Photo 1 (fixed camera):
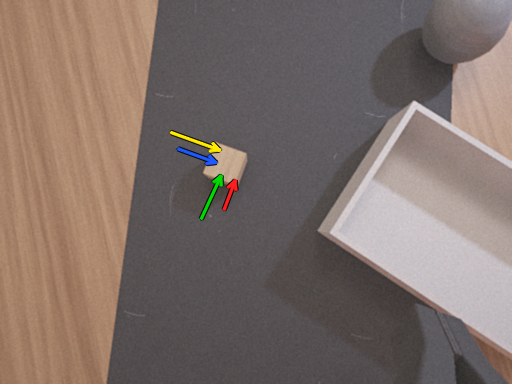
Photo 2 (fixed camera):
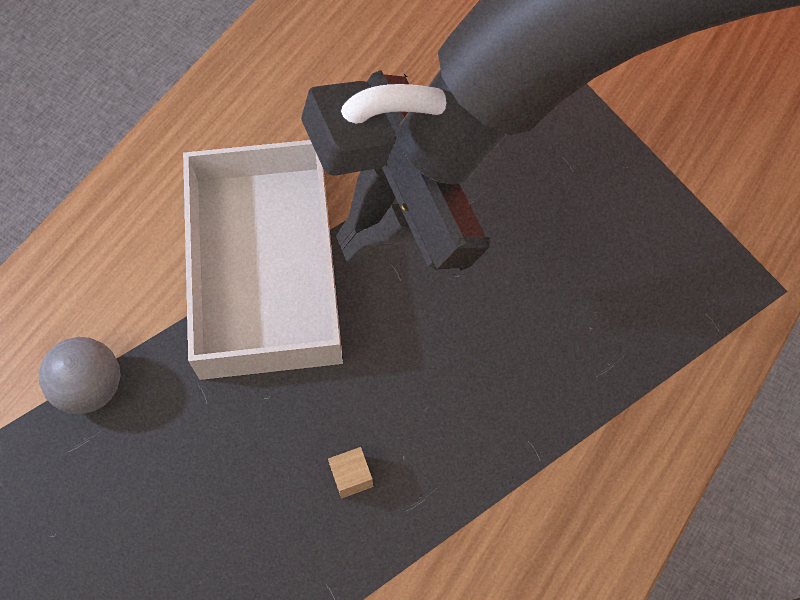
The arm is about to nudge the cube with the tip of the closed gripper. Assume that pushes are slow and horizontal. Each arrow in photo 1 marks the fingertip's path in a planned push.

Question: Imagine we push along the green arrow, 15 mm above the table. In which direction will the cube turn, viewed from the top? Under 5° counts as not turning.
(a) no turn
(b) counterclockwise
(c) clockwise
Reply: a
